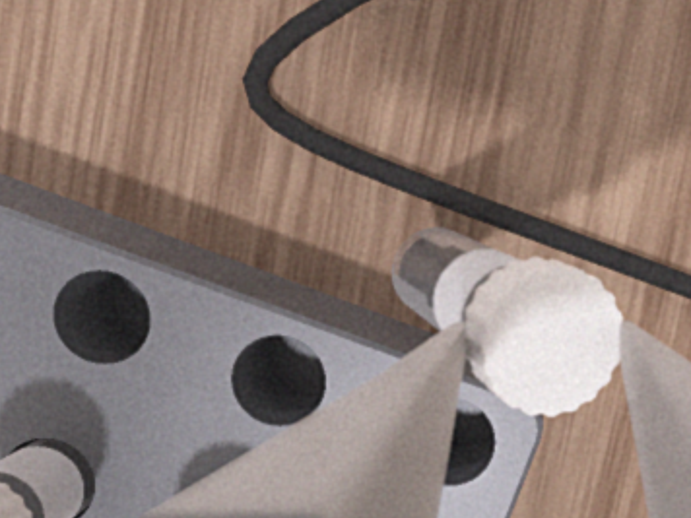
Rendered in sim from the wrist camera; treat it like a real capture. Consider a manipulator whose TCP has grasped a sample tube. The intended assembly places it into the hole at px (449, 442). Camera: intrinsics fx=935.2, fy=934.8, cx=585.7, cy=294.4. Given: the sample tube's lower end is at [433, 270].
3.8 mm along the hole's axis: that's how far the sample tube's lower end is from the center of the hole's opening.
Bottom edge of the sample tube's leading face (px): [434, 308]
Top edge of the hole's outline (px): [448, 397]
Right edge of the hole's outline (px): [495, 441]
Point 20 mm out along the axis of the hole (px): [440, 468]
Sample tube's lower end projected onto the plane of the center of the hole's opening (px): [435, 268]
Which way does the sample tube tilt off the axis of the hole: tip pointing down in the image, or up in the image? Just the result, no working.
Up
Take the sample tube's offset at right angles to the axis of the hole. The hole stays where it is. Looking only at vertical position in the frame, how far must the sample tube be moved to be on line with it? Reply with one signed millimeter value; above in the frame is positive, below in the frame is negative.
-43.5 mm
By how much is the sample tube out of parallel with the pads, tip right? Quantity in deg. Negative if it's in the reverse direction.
-22
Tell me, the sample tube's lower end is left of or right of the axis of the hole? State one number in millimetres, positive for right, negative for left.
-2.4
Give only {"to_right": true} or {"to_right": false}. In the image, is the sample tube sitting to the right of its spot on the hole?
{"to_right": false}
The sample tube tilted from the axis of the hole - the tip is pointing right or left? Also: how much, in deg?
22° left
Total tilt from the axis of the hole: 23°
